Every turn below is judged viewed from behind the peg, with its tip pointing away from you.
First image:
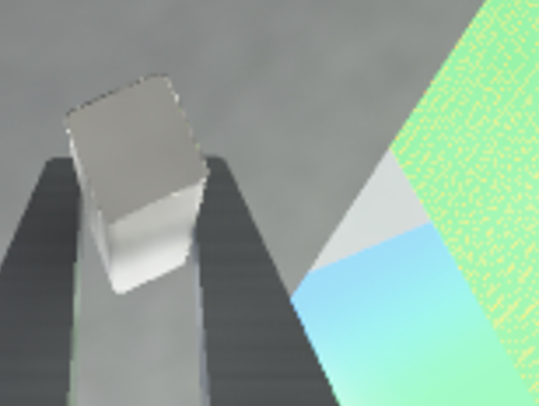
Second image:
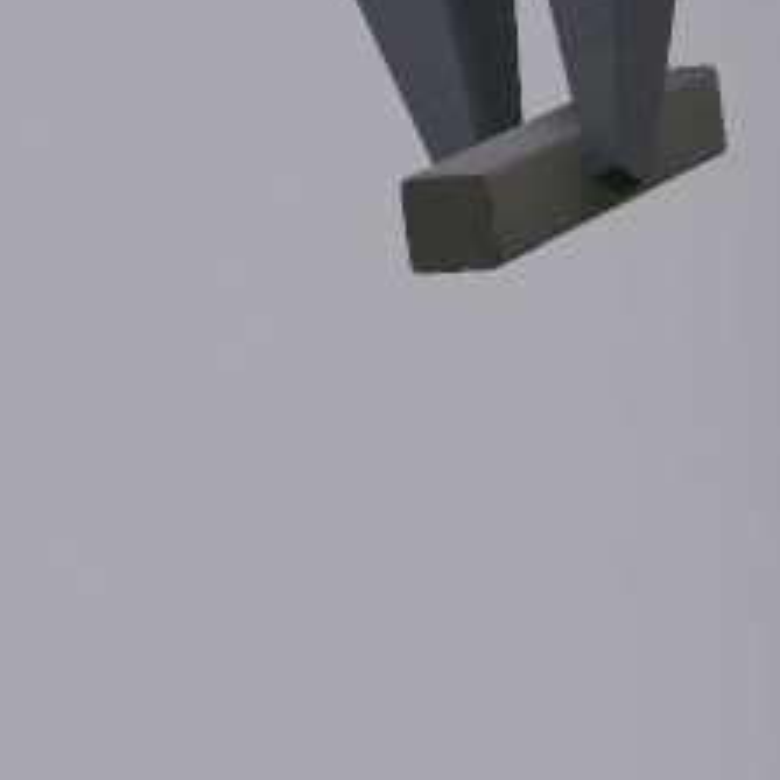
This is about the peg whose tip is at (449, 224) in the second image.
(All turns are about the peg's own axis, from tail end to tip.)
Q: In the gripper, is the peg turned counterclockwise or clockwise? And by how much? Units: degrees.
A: 23° counterclockwise
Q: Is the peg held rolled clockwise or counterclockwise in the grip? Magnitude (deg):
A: 23° counterclockwise
